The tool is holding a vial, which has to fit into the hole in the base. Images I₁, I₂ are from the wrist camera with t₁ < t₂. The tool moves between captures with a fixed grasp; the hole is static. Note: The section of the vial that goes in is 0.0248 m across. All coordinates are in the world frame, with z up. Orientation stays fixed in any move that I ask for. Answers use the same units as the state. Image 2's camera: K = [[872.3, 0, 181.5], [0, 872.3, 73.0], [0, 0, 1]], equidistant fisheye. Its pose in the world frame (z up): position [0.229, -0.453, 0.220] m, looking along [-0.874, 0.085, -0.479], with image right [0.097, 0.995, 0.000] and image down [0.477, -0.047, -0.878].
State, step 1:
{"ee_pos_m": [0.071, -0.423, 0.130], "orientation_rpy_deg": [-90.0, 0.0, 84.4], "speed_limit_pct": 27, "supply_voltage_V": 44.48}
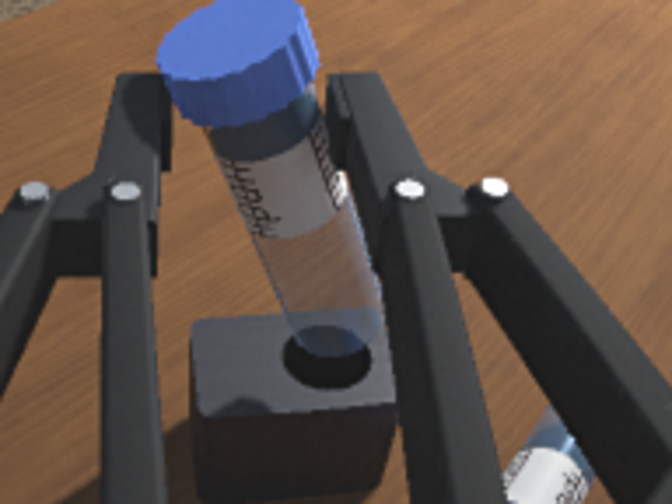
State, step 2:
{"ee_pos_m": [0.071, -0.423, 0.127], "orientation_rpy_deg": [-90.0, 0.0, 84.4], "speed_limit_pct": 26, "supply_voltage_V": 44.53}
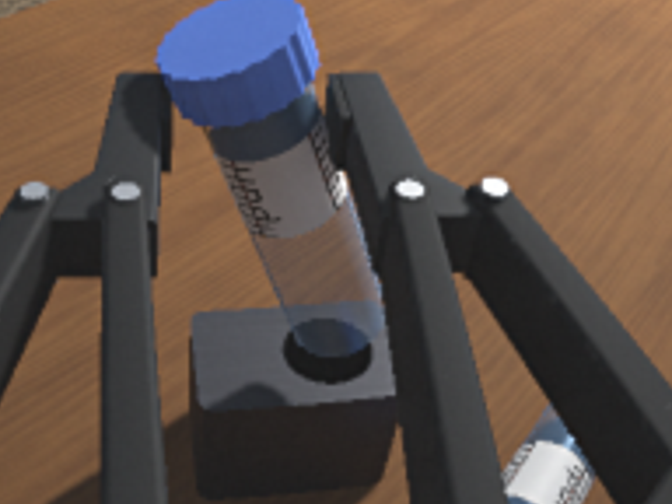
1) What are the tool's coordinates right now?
[0.071, -0.423, 0.127]

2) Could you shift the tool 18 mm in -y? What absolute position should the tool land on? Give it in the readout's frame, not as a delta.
[0.071, -0.441, 0.127]

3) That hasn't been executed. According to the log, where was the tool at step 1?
[0.071, -0.423, 0.130]
